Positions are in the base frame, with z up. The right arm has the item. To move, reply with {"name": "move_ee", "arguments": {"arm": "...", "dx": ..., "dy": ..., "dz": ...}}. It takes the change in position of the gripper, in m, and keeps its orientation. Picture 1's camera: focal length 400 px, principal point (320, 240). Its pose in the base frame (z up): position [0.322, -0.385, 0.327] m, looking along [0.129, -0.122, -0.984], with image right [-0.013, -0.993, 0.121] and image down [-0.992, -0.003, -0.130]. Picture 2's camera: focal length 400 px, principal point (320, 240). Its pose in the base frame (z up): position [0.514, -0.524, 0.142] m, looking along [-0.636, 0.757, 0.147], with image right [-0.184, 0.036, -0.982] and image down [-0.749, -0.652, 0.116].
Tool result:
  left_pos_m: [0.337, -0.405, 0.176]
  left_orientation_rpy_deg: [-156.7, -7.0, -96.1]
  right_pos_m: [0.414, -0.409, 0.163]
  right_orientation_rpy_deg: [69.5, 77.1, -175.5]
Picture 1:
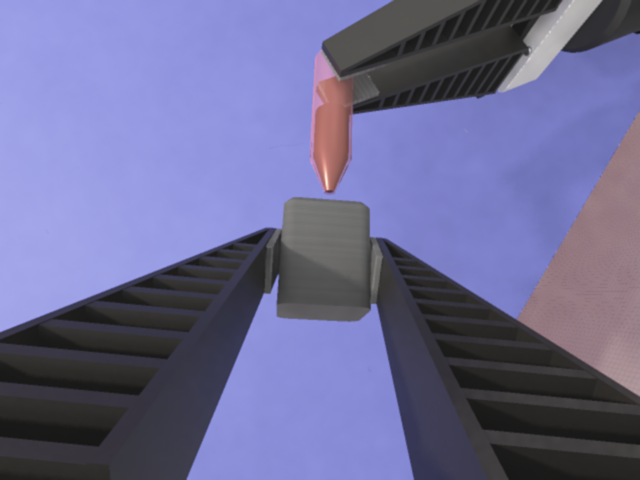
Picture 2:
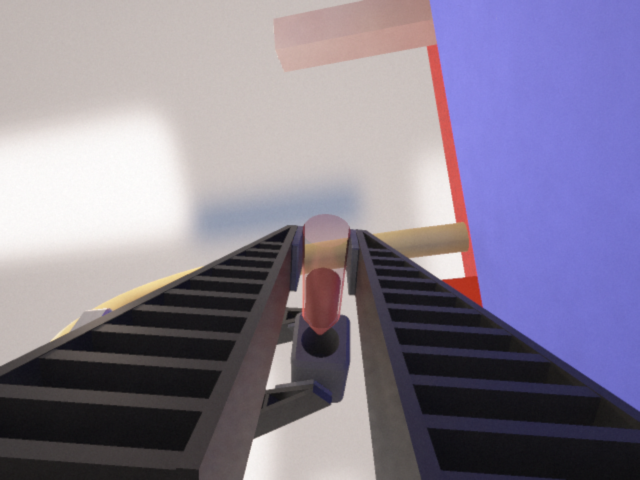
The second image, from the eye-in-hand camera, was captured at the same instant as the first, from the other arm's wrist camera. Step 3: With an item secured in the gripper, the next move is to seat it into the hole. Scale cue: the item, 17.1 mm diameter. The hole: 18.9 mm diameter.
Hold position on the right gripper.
{"name": "move_ee", "arguments": {"arm": "right", "dx": 0.000, "dy": 0.000, "dz": 0.000}}
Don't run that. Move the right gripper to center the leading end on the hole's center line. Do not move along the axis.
{"name": "move_ee", "arguments": {"arm": "right", "dx": 0.000, "dy": 0.000, "dz": -0.001}}
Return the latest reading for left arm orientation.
[-156.7, -7.0, -96.1]
